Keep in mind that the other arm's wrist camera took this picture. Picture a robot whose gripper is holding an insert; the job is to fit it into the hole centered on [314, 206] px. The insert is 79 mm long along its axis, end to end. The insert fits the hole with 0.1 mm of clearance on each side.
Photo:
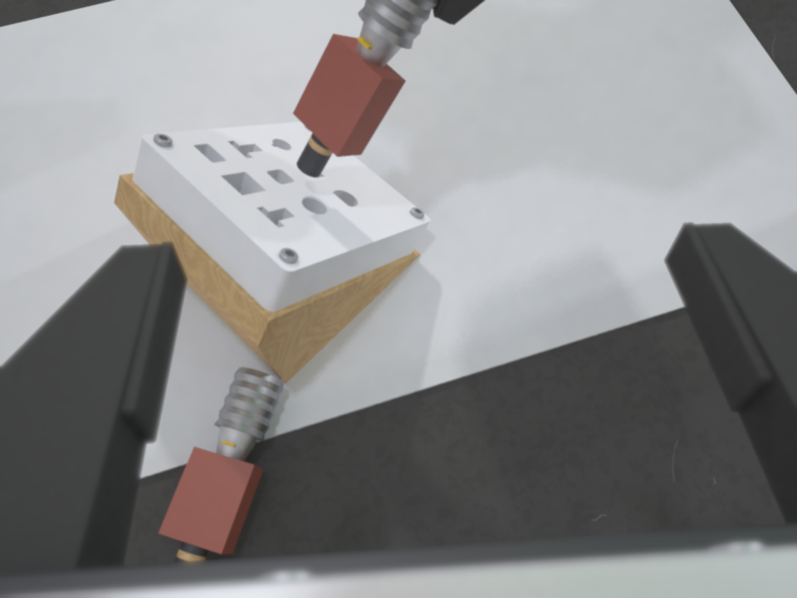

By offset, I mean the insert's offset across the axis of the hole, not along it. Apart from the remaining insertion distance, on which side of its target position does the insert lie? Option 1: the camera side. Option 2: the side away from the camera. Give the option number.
2
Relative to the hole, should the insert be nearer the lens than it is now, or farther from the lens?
Nearer
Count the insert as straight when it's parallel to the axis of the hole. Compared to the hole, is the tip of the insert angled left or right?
Left.
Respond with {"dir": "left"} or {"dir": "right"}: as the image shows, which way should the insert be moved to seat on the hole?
{"dir": "right"}
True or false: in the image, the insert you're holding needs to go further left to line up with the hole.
False
